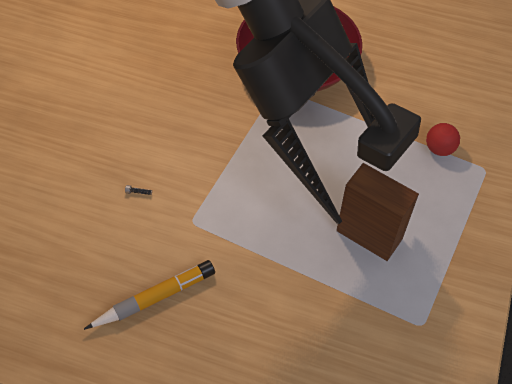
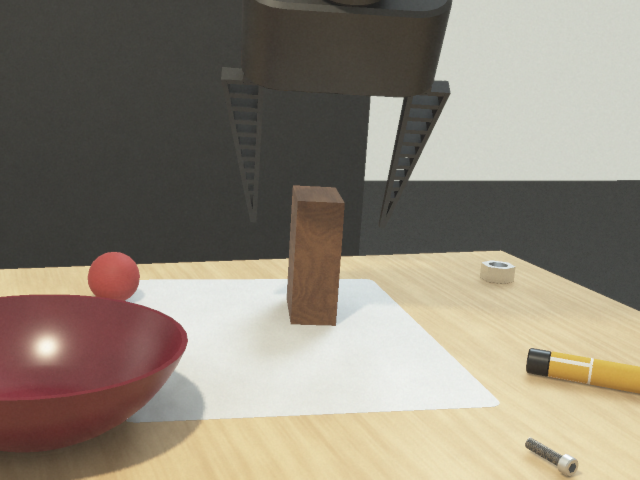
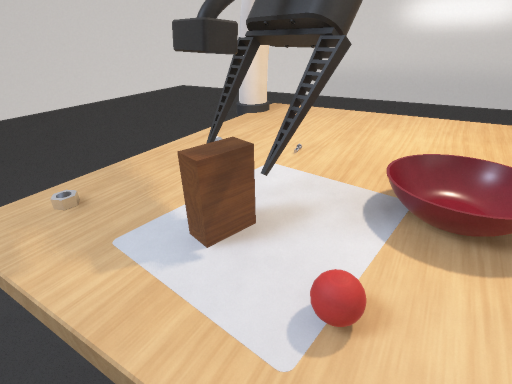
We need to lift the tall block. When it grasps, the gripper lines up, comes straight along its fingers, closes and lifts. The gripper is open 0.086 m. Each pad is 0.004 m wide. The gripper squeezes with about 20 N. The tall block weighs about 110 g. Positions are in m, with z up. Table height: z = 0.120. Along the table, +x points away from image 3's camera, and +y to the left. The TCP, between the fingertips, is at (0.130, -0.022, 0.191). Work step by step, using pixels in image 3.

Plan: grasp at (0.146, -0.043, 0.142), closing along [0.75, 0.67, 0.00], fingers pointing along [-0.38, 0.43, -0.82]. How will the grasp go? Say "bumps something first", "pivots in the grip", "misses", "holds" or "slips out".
Open fingertips: (231, 184) and (284, 211)
Their height above the table: 0.022 m
Way in: clear.
Between the pads: nothing. They close 0.013 m to the side of it.
Answer: misses
